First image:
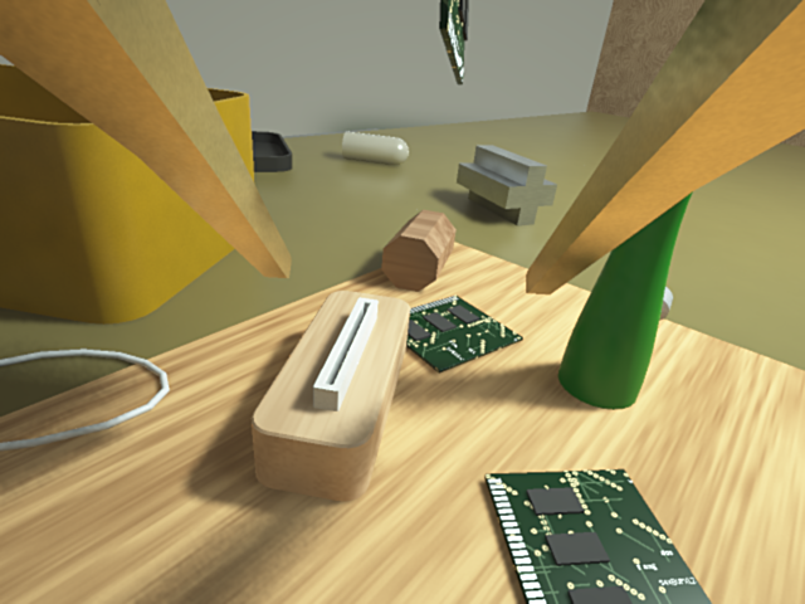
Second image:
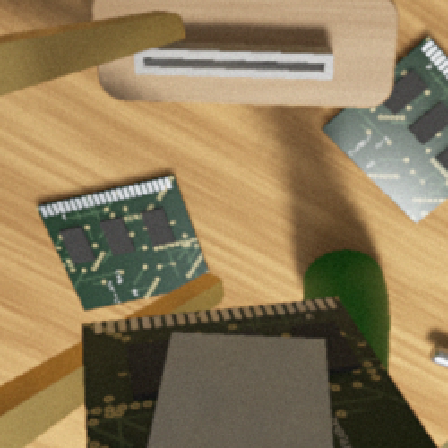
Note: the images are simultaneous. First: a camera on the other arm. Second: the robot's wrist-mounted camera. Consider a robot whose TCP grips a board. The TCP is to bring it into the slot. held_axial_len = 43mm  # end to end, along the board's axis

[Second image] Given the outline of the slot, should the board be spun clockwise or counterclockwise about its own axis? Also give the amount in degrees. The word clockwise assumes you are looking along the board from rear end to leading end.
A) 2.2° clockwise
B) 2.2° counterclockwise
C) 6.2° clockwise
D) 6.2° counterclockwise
B

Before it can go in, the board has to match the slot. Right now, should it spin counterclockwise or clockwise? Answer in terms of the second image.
counterclockwise

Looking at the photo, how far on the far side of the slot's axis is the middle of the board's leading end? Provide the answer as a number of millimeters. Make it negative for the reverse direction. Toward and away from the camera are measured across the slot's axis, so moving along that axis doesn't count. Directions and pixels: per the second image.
20.8

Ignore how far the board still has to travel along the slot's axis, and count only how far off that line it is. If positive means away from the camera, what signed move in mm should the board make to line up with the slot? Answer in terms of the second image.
-20.8 mm

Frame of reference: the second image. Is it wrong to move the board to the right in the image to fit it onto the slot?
Yes

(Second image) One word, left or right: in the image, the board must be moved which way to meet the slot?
left

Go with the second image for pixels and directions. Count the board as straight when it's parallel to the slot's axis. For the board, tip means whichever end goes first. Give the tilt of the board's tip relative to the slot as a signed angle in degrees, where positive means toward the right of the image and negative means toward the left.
-14.2°

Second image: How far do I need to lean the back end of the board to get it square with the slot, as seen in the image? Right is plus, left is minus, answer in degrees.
-14.2°

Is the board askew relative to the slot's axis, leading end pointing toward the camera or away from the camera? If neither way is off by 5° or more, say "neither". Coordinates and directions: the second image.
away

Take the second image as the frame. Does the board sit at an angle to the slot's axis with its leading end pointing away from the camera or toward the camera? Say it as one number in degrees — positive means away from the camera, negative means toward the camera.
8.4
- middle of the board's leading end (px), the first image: (453, 62)
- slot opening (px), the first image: (350, 337)
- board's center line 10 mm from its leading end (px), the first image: (455, 14)
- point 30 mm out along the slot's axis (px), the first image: (354, 246)
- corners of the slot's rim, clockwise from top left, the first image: (364, 301), (370, 302), (332, 384), (324, 383)
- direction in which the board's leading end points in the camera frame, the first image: [-0.02, 0.98, 0.22]
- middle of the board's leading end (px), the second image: (215, 312)
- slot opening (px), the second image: (234, 64)
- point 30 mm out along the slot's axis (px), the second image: (226, 106)
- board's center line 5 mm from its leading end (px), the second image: (220, 327)
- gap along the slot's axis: 78.2 mm
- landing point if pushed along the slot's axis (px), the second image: (239, 138)
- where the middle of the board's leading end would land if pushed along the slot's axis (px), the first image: (419, 345)
